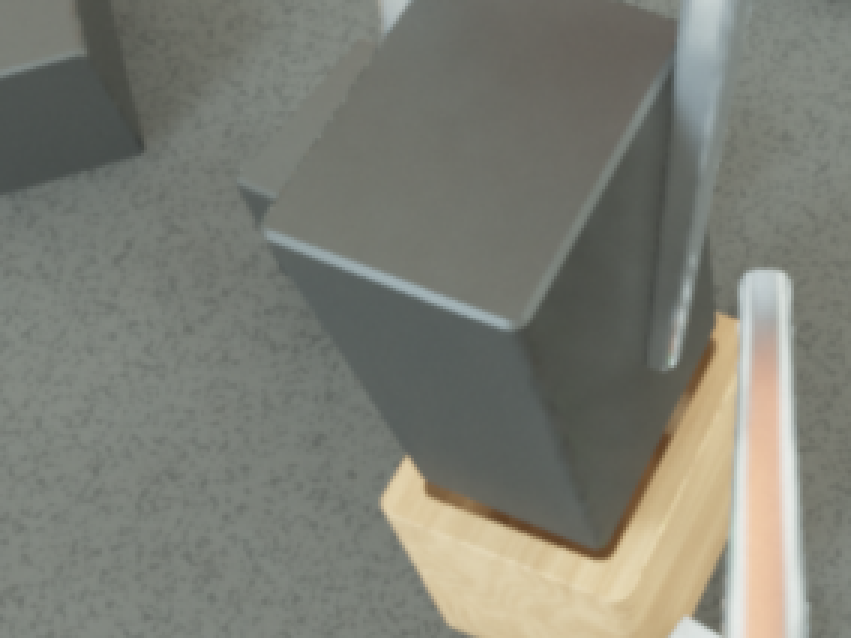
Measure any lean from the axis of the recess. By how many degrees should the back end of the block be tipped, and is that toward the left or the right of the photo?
2.0°, toward the right.
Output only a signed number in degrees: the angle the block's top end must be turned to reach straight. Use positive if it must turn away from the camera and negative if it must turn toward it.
4.8
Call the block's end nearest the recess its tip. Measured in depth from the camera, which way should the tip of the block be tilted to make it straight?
Toward the camera
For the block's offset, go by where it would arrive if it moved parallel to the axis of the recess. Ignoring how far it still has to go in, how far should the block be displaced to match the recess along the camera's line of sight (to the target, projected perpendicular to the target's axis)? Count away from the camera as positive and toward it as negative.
+1.6 mm
